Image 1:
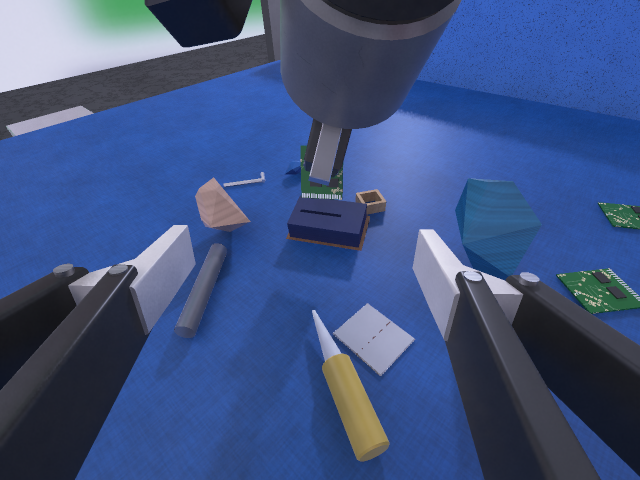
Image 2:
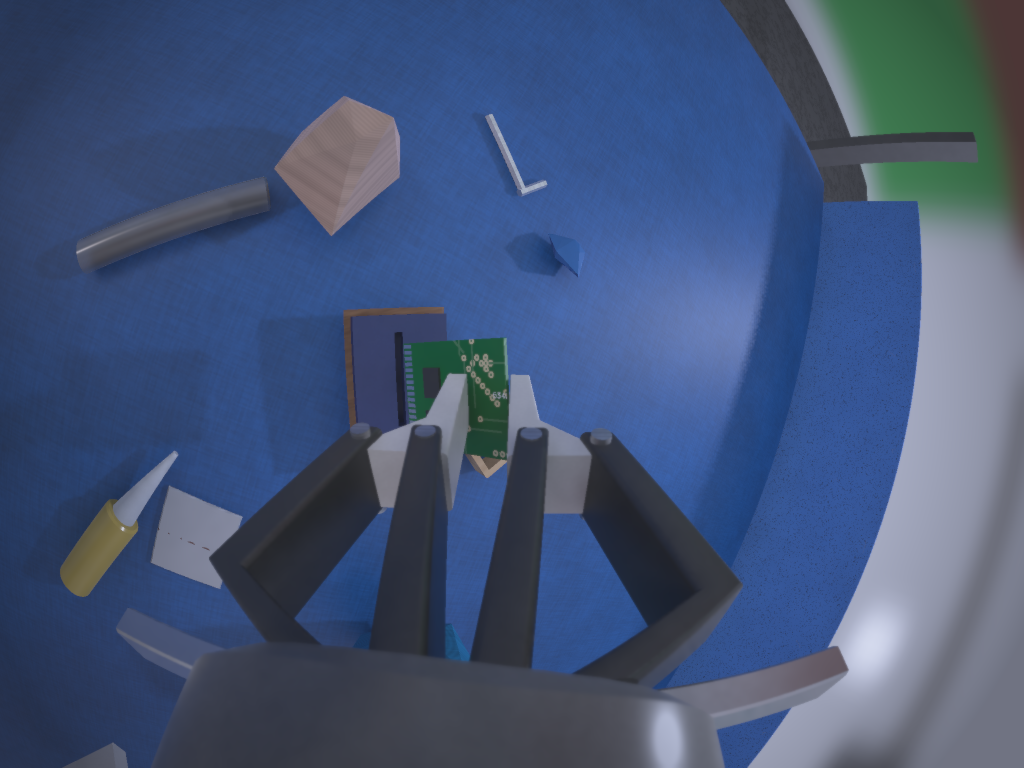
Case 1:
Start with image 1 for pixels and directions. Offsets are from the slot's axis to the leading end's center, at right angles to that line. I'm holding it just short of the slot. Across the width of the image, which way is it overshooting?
To the right.

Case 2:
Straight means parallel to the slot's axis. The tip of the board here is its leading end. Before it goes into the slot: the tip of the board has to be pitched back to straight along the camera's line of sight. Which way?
Away from the lens

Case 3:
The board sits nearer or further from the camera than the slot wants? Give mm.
Nearer, 0.9 mm.

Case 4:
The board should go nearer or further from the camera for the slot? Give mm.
Further, 0.9 mm.

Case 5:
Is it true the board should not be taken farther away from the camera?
No

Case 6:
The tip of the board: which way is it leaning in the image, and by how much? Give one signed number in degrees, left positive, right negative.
6°

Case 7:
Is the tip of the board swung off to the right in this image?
No.

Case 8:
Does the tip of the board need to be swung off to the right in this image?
Yes.
